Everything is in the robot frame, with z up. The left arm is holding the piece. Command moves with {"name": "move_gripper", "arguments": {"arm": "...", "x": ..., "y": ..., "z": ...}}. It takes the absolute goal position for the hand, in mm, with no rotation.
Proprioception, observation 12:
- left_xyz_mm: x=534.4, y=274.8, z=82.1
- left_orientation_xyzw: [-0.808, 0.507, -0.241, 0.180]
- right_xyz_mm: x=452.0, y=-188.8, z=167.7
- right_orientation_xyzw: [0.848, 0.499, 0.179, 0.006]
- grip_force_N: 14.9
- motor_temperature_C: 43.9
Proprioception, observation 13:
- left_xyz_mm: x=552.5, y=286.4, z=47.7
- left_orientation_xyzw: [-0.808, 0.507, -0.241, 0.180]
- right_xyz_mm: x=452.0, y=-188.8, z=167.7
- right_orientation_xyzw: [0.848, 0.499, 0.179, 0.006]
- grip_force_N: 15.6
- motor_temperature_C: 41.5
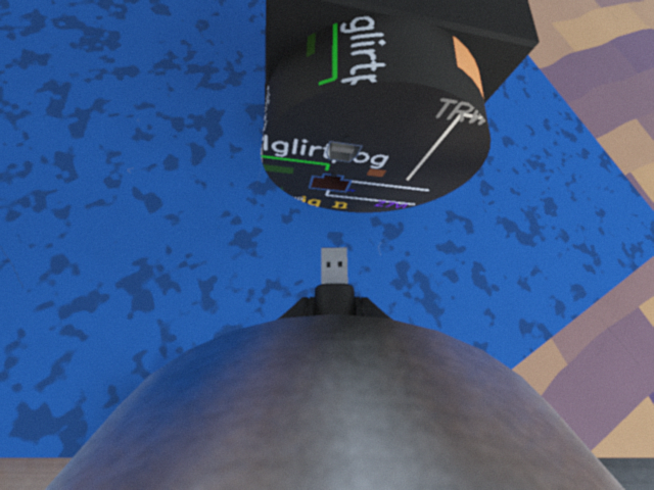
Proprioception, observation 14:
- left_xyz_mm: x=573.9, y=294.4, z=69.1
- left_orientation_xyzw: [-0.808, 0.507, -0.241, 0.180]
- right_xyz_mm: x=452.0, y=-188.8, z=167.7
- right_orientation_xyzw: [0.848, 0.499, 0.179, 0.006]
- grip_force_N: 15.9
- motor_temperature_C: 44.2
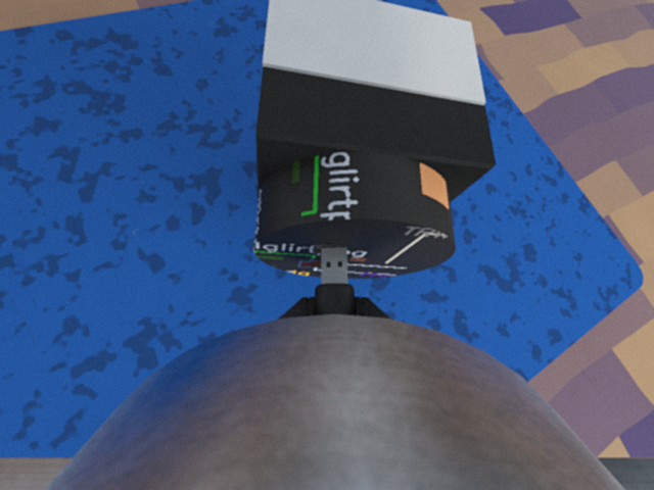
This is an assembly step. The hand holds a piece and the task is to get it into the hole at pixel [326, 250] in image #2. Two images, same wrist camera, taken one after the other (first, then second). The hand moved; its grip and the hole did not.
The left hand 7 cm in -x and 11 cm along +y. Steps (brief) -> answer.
Now at x=573.9, y=294.4, z=69.1
Move by x=-70.0, y=110.0, z=0.0
x: 573.9 - 70.0 = 503.9
y: 294.4 + 110.0 = 404.4
z: 69.1 + 0.0 = 69.1
So: {"name": "move_gripper", "arguments": {"arm": "left", "x": 503.9, "y": 404.4, "z": 69.1}}
